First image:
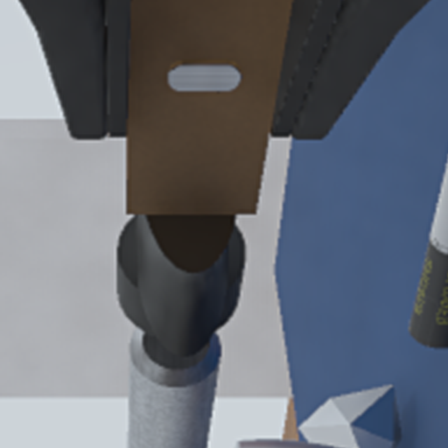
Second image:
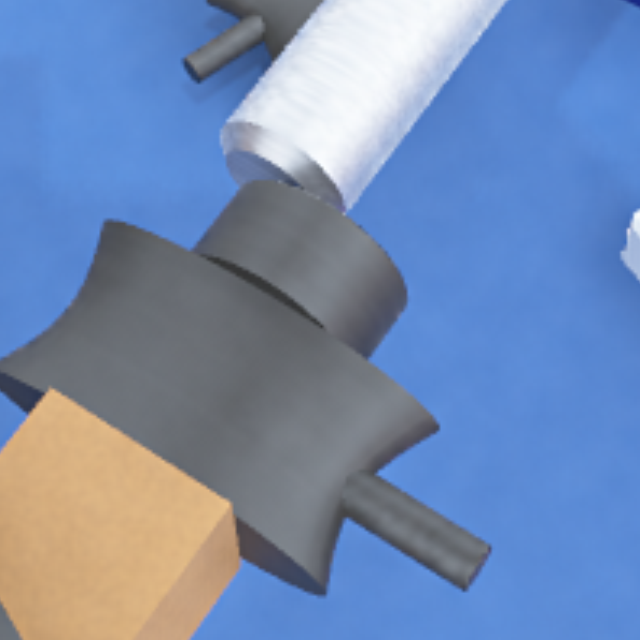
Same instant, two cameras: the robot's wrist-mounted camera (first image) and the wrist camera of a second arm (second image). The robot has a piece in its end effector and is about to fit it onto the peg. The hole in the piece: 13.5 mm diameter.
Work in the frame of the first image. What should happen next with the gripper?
Move the piece 6.6 mm toward the viewer. Then slide it straight on.
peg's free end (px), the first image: (176, 341)
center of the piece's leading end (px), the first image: (178, 291)
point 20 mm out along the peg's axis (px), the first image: (184, 240)
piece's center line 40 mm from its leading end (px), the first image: (199, 41)
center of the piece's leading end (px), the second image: (323, 247)
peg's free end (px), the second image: (270, 188)
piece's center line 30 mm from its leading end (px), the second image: (102, 541)
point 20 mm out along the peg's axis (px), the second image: (126, 373)
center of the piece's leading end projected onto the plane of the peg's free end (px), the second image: (337, 228)
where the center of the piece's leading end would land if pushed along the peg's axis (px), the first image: (177, 300)
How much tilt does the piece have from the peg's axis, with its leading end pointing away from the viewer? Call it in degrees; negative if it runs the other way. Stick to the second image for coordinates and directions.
0
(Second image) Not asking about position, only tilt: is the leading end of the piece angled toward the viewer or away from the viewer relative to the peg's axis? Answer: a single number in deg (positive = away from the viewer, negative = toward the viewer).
0
